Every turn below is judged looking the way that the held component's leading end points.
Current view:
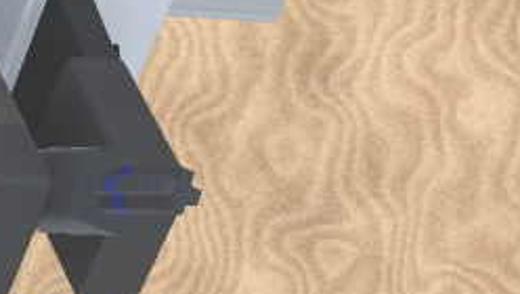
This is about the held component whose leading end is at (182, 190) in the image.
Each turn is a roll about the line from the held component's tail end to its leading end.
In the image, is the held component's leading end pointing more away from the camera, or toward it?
Toward
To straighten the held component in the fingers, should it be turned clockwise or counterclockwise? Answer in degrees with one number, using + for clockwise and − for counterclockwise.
19
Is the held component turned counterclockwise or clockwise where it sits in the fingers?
Counterclockwise
